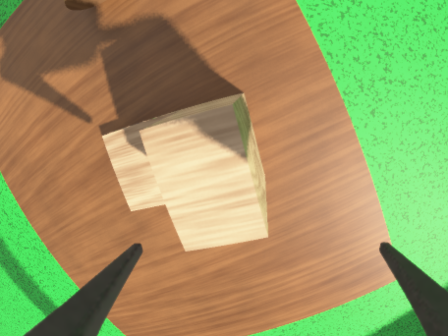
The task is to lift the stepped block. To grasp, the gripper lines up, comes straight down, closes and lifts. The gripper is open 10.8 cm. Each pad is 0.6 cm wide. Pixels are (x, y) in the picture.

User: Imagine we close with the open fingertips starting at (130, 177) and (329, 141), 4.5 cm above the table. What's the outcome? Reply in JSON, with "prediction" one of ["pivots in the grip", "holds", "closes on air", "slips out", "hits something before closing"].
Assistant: {"prediction": "holds"}
